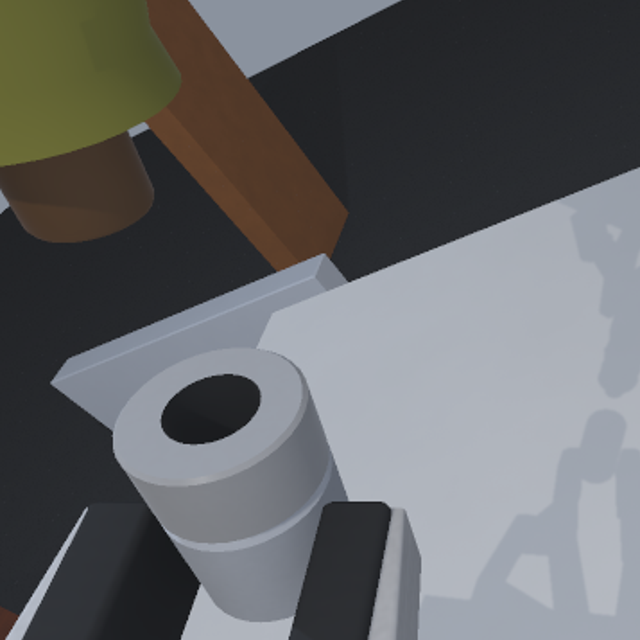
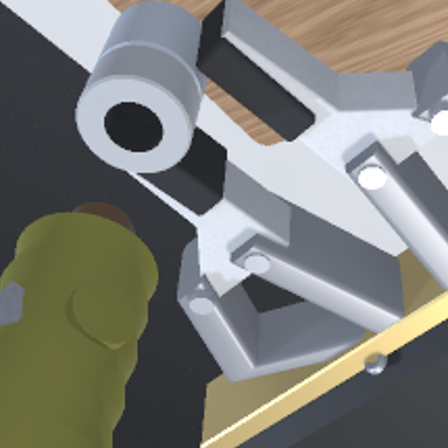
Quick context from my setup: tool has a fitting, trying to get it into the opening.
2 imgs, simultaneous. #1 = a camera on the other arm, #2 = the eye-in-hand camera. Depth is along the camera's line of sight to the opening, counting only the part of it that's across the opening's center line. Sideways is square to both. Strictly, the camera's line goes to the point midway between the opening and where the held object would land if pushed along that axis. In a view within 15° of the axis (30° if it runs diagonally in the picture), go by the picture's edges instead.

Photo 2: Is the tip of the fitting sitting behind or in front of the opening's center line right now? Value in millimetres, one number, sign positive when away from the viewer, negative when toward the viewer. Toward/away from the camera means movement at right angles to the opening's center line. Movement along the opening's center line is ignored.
+1.0
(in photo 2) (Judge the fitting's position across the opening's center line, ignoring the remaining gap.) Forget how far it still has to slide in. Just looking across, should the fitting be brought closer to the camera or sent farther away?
closer
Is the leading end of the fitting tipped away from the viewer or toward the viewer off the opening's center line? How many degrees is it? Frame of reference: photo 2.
0 degrees
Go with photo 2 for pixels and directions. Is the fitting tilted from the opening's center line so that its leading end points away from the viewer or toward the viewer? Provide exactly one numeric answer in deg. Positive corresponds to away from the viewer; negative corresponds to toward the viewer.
0
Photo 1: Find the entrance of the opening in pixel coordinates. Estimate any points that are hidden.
x=211, y=407
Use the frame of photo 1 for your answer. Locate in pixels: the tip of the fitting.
x=92, y=210
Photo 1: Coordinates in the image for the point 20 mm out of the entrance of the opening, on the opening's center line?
x=111, y=205
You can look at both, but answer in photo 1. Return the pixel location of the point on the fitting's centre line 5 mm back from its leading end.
x=55, y=140
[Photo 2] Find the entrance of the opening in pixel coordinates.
x=133, y=127
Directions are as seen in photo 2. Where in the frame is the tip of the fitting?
x=102, y=226
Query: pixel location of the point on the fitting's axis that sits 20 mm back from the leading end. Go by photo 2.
x=59, y=346
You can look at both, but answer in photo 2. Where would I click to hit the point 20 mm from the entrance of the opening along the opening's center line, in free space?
x=100, y=218
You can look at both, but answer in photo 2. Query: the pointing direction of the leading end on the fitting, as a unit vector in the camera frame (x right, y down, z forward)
[0.01, -0.70, 0.72]
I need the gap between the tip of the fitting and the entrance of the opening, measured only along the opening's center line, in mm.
20.2
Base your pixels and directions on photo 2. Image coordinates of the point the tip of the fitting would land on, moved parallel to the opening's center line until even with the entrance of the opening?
x=135, y=134
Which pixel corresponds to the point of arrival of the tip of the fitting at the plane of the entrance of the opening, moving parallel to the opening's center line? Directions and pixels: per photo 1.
x=199, y=414
